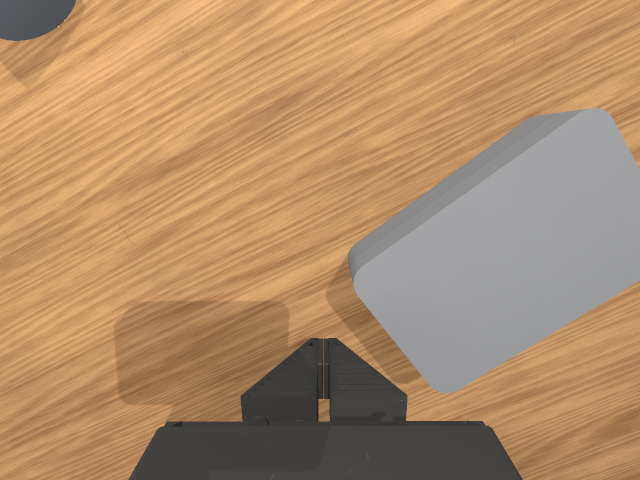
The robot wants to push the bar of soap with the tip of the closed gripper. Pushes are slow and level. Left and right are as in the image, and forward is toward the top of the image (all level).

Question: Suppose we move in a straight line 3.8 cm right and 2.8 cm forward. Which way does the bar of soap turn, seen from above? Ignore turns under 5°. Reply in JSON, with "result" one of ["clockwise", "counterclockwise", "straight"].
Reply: {"result": "straight"}
